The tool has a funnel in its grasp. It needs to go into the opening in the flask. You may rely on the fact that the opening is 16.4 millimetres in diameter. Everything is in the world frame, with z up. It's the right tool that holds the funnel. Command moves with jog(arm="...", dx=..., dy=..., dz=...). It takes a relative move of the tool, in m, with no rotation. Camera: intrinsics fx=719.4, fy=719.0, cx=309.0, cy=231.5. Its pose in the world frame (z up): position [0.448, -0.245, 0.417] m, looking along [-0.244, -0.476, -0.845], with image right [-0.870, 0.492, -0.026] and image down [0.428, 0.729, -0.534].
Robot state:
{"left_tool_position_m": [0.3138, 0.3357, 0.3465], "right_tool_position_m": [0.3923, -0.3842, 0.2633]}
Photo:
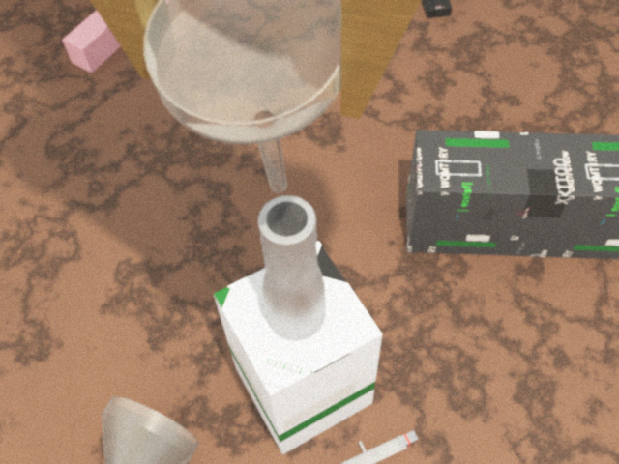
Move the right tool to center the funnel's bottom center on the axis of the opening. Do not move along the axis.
jog(arm="right", dx=0.0015, dy=0.0080, dz=0.0000)
